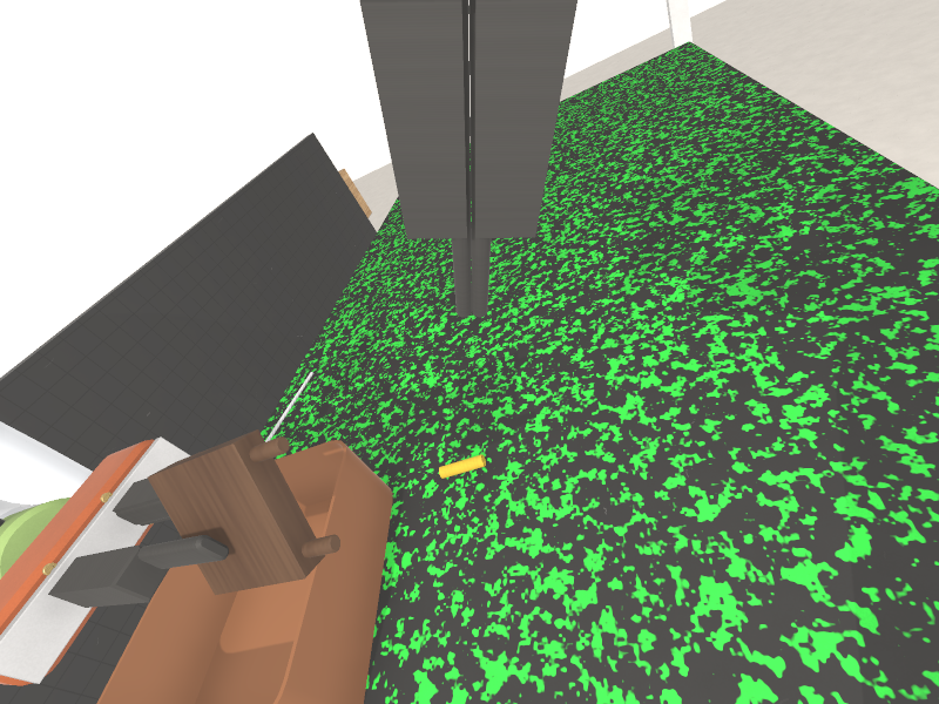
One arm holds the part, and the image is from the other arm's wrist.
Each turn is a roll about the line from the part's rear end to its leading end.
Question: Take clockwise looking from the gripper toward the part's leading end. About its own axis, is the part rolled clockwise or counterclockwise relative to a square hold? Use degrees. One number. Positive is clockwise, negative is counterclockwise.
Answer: -28
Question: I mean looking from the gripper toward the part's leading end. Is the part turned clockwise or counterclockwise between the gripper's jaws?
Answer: counterclockwise
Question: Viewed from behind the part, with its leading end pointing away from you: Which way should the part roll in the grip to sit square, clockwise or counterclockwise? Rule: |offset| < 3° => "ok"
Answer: clockwise
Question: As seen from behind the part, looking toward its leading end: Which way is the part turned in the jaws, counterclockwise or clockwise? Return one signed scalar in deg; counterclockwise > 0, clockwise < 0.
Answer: 28
